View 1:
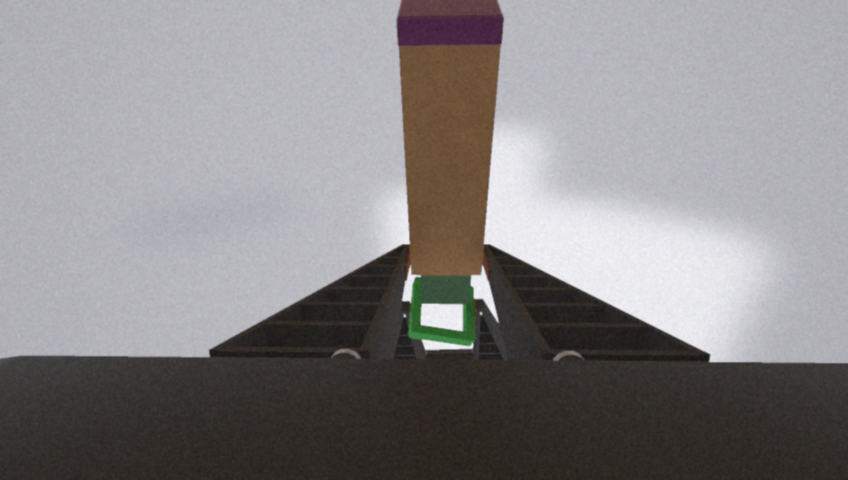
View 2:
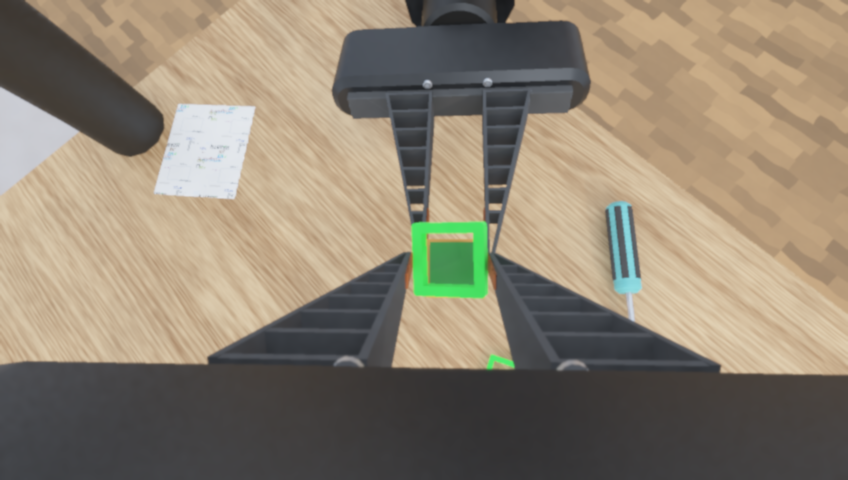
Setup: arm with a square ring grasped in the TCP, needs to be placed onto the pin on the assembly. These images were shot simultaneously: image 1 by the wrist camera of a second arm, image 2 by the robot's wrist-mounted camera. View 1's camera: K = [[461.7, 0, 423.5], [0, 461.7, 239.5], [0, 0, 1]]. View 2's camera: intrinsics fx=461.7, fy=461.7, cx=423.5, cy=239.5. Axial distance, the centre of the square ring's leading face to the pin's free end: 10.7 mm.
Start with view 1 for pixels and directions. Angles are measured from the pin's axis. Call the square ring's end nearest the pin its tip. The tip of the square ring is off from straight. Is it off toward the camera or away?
toward
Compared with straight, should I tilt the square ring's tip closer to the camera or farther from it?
Farther from the camera.
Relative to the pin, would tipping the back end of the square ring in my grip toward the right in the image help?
Yes
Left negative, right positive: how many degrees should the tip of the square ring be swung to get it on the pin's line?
-15°
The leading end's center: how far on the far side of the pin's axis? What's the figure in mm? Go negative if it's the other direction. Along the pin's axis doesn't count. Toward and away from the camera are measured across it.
-2
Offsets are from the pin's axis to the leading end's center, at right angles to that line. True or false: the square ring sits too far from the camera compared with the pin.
False
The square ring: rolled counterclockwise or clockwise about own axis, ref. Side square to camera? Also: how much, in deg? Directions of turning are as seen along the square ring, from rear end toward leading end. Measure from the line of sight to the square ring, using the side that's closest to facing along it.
23 deg clockwise
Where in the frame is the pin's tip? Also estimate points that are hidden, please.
(445, 286)
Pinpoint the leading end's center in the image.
(444, 307)
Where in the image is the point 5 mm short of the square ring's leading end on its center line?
(441, 312)
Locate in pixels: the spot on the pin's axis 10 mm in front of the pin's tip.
(445, 302)
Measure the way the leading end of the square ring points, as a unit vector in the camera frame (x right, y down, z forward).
[0.23, -0.60, -0.77]
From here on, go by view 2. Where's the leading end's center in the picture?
(451, 258)
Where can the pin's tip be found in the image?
(453, 265)
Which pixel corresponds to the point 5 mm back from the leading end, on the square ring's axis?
(447, 260)
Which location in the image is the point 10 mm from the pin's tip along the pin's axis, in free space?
(452, 264)
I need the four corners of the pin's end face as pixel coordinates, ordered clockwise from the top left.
(429, 241), (477, 241), (478, 290), (429, 290)
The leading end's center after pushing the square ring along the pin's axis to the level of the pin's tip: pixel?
(452, 260)
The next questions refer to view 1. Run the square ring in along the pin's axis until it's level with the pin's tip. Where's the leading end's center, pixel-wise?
(444, 290)
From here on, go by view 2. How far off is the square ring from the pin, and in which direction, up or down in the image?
2 mm up
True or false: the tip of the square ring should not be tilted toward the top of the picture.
True
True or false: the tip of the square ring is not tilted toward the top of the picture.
False
